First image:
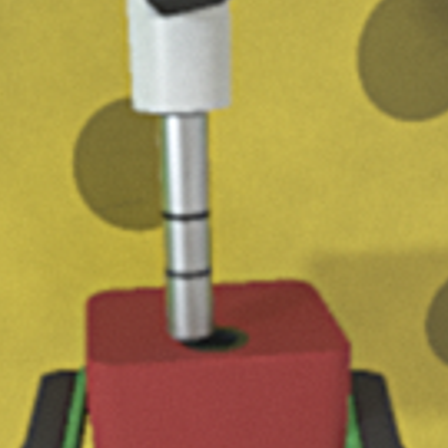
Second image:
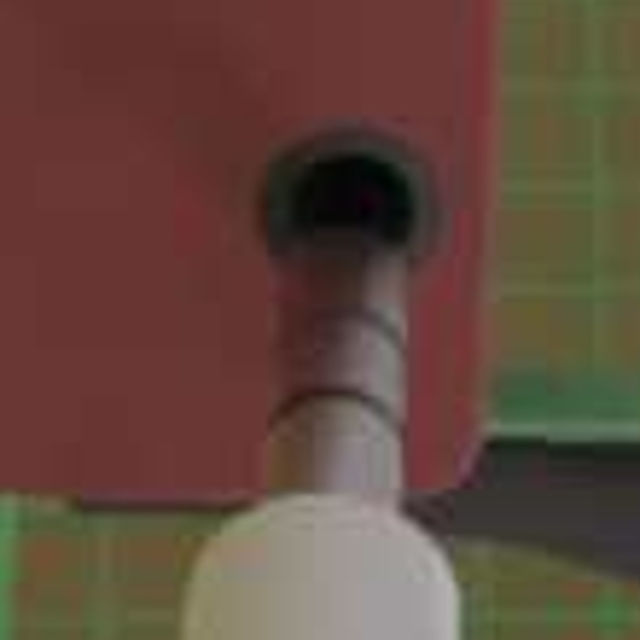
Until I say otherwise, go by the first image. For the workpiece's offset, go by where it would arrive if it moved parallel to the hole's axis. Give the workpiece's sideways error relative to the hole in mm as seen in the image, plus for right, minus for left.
-3.2 mm
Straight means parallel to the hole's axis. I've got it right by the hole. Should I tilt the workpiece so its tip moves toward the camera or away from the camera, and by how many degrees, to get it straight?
Tip away from the camera, 2°
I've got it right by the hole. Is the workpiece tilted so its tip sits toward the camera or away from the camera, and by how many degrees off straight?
Tip toward the camera, 2°
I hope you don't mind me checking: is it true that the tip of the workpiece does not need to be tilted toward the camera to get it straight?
Yes
